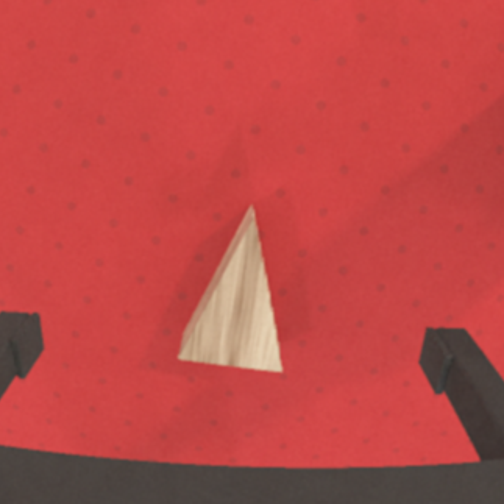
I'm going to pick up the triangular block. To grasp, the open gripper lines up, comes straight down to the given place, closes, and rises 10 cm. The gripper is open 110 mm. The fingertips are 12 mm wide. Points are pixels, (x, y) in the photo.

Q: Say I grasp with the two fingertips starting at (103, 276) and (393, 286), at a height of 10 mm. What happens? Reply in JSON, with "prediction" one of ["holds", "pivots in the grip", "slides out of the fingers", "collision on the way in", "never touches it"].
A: {"prediction": "holds"}
